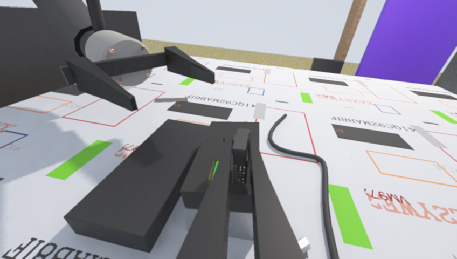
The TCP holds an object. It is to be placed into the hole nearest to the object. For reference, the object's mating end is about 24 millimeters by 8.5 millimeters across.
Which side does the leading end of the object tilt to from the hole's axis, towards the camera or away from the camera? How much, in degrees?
0 degrees
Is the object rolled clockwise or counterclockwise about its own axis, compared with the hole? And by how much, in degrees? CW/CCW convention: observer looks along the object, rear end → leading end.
Clockwise, 3 degrees
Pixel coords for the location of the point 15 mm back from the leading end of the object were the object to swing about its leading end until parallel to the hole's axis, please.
(240, 138)
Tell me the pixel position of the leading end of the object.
(241, 154)
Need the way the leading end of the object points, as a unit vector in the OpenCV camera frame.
[0.00, 0.85, 0.52]
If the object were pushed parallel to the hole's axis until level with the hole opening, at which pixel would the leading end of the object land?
(241, 165)
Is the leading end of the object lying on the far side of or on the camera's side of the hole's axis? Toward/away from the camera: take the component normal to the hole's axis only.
Far side
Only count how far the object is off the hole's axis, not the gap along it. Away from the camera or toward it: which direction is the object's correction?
Toward the camera.
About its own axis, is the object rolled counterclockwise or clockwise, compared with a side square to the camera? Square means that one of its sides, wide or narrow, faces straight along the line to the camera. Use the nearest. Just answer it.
Clockwise
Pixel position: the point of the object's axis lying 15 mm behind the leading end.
(241, 138)
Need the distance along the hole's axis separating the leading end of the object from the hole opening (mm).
11.8 mm
